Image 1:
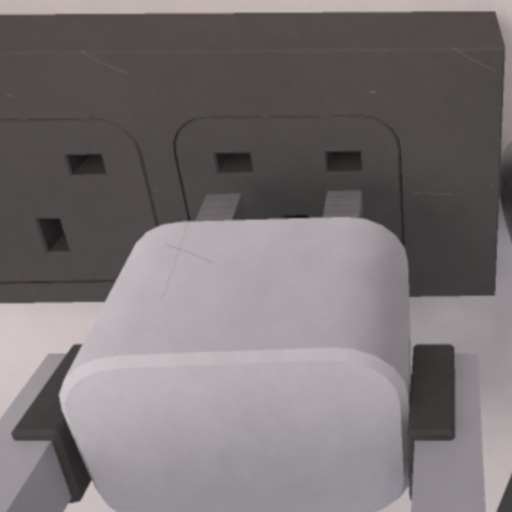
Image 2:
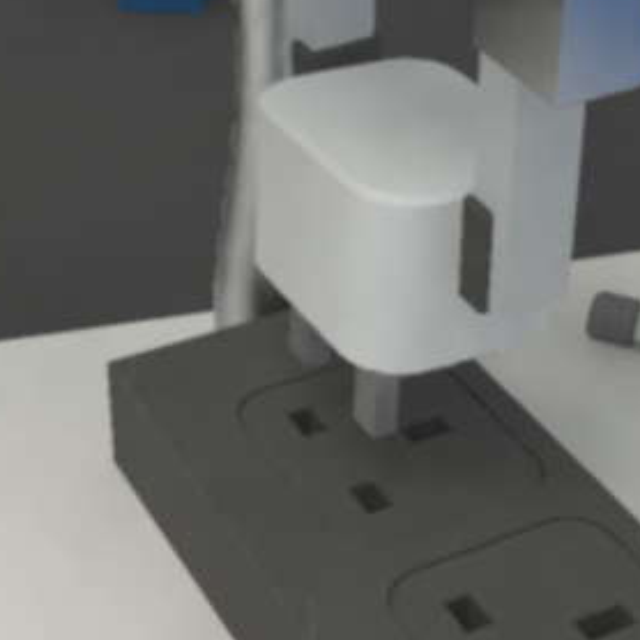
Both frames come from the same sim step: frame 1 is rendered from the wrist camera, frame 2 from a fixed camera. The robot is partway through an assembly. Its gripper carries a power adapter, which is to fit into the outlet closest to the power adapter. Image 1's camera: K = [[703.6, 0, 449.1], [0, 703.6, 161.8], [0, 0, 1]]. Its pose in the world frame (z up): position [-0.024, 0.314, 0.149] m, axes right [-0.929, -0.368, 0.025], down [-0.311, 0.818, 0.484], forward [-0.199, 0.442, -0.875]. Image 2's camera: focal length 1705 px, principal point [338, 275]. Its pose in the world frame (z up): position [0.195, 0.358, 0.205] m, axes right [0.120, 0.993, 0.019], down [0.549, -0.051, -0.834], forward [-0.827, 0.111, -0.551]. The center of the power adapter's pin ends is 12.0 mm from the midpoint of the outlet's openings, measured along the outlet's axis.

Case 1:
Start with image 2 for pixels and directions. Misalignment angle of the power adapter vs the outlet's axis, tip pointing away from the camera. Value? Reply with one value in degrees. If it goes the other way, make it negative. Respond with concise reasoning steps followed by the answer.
Tip at [391, 377]
30 mm back along its center line: [402, 218]
If it were straight, that would be at [398, 222]
The difference has a component of 4.7 px farther from the camera
At about 3.35 px/mm, that's 4.7 / 3.35 = 1.4 mm
Its tail end leans asin(1.4 / 30) = 3° that way, so its tip points closer to the camera
Answer: -3
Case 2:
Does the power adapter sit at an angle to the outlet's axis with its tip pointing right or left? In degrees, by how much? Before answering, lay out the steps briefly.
Tip at [391, 377]
30 mm back along its center line: [402, 218]
If it were straight, that would be at [398, 222]
The difference has a component of 4.5 px right
At about 6.43 px/mm, that's 4.5 / 6.43 = 0.7 mm
Its tail end leans asin(0.7 / 30) = 1° that way, so its tip points left
Answer: 1° left
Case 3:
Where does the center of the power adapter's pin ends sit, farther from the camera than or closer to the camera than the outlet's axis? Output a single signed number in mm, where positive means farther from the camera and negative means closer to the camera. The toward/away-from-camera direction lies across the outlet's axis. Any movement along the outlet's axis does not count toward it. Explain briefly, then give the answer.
Image 2: tip at [391, 377], outlet at [388, 440]
Image 1: tip at [291, 240], outlet at [294, 203]
Let g be the gap along the axis, d the offset away from image 2's camera, and s the offset to the right in image 2
s ≈ 0.0 mm
In image 2 it looks 10.4 mm out along the axis: 0.78 g + 0.63 d = 10.4
In image 1 it looks 1.7 mm across the axis (right is positive): 0.98 d - 0.19 s = 1.7
Solving: g = 11.9 mm, d = 1.7 mm
Answer: 1.7
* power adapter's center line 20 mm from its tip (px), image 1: [275, 313]
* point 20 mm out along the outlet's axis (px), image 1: [275, 261]
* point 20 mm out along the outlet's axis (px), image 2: [392, 344]
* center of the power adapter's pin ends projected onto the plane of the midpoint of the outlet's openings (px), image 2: [388, 433]
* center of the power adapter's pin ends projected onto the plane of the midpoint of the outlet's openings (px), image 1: [301, 206]
